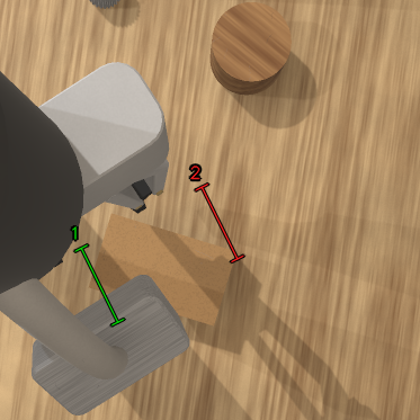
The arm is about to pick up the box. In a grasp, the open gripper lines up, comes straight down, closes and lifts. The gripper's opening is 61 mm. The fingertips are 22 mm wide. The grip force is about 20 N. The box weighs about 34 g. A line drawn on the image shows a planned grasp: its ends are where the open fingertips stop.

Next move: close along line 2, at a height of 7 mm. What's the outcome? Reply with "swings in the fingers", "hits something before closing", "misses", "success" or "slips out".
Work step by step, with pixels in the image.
Open fingertips: (201, 187) and (237, 258)
Way in: a finger hits the box at (226, 265).
Answer: hits something before closing
